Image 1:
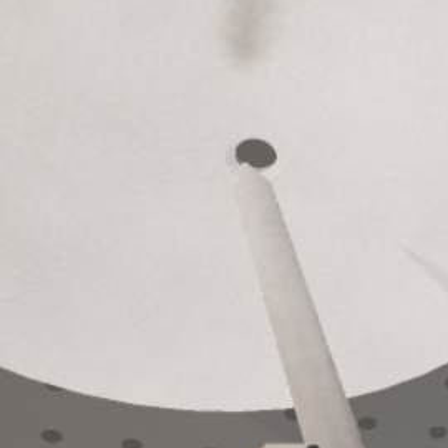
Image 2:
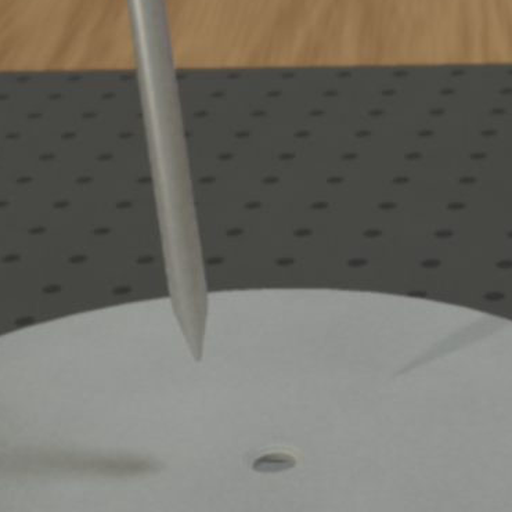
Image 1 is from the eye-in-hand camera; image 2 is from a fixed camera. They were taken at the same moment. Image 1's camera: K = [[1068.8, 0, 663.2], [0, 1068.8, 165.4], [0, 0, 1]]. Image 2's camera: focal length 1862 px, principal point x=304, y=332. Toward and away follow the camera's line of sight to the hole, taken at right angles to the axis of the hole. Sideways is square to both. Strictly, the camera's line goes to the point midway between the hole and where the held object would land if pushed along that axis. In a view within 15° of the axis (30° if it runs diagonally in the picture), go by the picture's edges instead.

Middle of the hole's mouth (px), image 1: x=254, y=159
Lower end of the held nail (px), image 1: x=244, y=164
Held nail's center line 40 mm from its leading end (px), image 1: x=319, y=399
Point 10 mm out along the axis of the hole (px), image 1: x=239, y=206
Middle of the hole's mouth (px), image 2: x=273, y=457
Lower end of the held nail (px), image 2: x=198, y=361
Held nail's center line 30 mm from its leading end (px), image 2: x=158, y=89
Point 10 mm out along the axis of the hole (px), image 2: x=264, y=378
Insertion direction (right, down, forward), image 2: [0.09, 0.90, 0.43]
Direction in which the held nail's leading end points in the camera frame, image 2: [0.14, 0.98, 0.12]
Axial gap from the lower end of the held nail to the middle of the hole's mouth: 11.9 mm
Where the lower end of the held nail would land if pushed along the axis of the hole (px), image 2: x=210, y=455
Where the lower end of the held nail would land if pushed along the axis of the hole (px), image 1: x=262, y=109
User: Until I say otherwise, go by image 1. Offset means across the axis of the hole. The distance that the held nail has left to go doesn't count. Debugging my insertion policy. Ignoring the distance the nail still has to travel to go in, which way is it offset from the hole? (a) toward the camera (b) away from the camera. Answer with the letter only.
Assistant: a
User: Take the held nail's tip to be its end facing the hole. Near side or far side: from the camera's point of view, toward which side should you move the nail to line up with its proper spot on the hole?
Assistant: Far side
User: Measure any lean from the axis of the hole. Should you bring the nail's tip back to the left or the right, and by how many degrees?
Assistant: The right, 16°
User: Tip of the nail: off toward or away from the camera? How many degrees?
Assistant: Away, 9°
